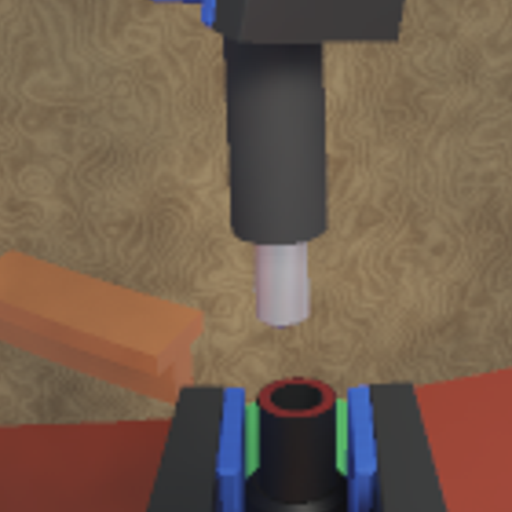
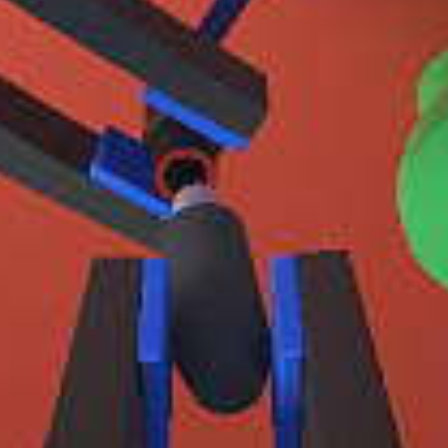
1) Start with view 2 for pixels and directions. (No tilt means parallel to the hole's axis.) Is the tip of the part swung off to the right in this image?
No.

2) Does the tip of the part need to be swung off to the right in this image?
Yes.

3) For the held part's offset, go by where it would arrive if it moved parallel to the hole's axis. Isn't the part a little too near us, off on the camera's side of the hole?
Yes

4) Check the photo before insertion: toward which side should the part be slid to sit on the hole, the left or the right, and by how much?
The left, 1.3 mm

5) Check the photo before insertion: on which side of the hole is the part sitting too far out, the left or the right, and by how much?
The right, 1.3 mm

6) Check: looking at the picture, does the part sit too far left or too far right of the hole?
Too far right
